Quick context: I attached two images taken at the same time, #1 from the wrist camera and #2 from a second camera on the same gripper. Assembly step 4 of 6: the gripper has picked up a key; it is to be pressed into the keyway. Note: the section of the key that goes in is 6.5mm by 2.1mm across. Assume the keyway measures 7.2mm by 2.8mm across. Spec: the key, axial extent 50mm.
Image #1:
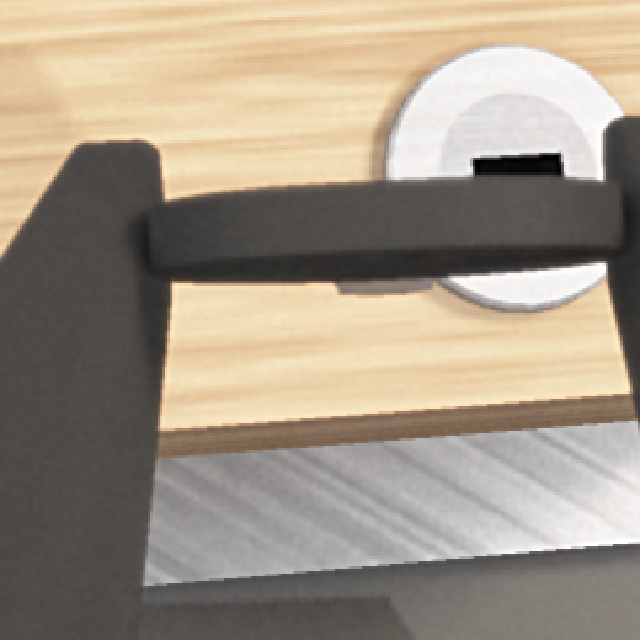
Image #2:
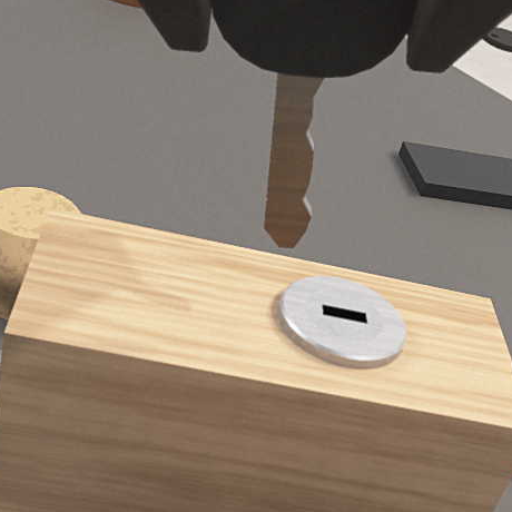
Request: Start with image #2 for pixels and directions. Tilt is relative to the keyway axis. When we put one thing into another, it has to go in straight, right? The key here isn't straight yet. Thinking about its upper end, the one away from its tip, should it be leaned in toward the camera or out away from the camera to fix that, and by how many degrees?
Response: Out away from the camera, 6 degrees.
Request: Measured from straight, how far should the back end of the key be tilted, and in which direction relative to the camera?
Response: 6°, away from the camera
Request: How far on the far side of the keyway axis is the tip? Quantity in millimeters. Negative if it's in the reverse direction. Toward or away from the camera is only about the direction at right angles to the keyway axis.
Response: -12
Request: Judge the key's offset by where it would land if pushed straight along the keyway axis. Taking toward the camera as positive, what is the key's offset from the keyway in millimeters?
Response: 12 mm
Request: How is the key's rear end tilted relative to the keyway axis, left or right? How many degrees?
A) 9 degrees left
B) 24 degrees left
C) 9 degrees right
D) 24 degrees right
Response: A
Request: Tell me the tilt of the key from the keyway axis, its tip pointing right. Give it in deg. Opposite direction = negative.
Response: +9
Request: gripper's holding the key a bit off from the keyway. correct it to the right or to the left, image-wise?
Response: to the right
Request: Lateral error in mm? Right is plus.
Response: -11 mm
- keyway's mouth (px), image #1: (518, 172)
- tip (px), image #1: (388, 280)
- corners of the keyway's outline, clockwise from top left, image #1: (470, 157), (561, 151), (566, 187), (474, 193)
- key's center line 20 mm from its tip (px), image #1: (386, 259)
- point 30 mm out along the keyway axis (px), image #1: (620, 87)
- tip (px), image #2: (286, 243)
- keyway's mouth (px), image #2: (344, 314)
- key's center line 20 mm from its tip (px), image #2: (300, 114)
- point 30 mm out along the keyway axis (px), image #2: (406, 147)
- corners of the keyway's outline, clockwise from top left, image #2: (321, 304), (366, 313), (367, 324), (322, 315)
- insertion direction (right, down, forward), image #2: [-0.24, 0.82, 0.52]
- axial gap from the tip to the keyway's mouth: 16 mm
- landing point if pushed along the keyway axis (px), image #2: (257, 334)
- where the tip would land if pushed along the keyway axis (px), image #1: (352, 309)
